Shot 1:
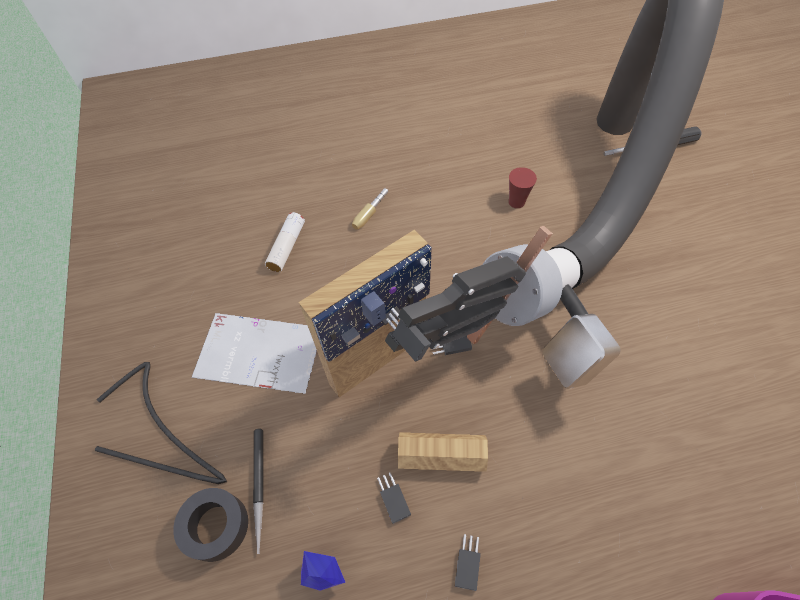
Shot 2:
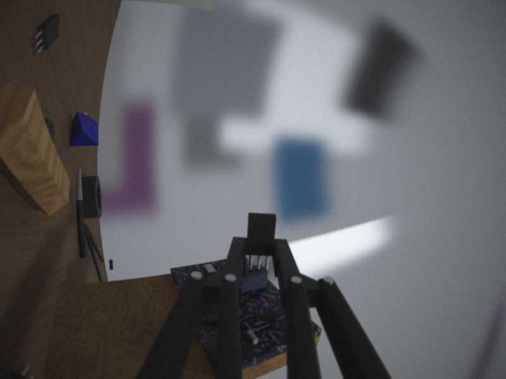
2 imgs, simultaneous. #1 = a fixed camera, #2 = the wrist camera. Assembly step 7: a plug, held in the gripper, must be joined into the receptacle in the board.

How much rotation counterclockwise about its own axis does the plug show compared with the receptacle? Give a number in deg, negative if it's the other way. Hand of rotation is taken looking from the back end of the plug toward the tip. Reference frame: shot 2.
-29

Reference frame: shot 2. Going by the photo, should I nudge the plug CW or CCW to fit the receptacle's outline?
Nudge it 29° CCW.

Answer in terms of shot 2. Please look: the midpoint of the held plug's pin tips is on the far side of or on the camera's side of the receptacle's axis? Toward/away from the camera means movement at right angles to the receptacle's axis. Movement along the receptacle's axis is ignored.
camera's side

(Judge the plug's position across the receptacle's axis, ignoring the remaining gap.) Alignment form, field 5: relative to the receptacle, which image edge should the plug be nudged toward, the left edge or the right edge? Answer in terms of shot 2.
Left edge

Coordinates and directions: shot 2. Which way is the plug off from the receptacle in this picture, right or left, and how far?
Right, 4.9 mm
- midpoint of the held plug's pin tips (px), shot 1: (389, 314)
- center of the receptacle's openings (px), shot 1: (378, 315)
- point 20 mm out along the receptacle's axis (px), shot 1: (396, 335)
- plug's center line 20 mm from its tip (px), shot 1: (407, 334)
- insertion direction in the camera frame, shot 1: [-0.61, -0.68, 0.40]
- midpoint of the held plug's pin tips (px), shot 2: (258, 268)
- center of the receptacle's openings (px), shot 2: (250, 271)
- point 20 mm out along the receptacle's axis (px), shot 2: (252, 245)
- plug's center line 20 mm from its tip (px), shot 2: (260, 240)
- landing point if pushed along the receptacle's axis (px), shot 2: (257, 274)
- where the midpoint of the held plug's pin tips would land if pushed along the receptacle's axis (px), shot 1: (385, 308)
